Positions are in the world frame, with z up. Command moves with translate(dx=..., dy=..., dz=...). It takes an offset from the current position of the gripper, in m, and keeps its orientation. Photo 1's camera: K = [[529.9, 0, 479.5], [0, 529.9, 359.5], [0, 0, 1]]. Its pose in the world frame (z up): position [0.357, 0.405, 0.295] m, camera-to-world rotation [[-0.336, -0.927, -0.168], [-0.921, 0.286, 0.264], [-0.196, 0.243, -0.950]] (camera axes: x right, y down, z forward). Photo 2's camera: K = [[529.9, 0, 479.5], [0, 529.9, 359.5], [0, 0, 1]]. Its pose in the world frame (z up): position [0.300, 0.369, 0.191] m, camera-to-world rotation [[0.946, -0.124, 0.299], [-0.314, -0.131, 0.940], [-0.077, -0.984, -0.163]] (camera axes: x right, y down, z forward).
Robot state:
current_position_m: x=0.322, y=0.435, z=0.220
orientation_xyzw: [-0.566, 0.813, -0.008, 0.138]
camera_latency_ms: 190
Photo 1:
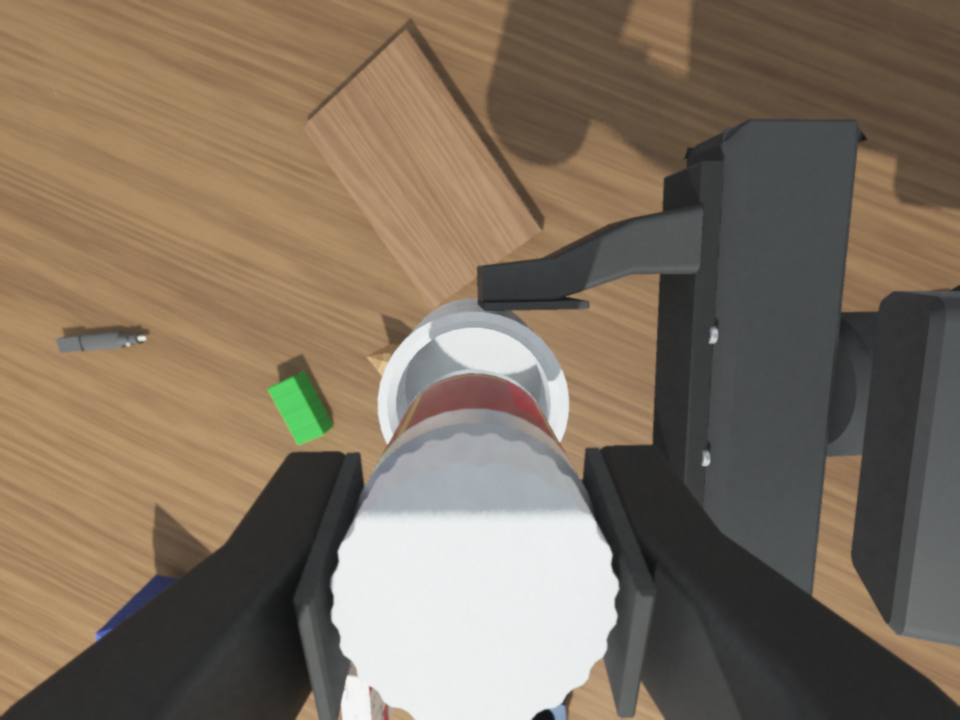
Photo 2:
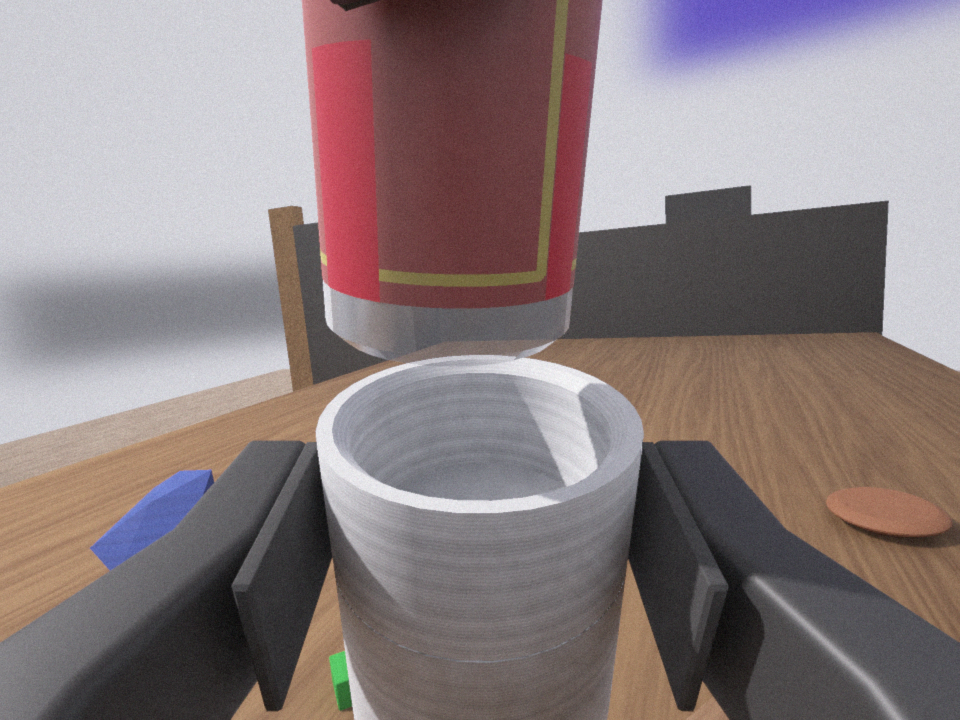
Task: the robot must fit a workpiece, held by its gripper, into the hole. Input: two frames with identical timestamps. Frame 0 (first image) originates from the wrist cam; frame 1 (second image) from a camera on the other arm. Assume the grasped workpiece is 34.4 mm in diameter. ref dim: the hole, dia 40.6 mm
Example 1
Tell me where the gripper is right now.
x=0.322, y=0.435, z=0.220

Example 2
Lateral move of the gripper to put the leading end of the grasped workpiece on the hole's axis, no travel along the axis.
translate(dx=0.004, dy=-0.001, dz=0.000)
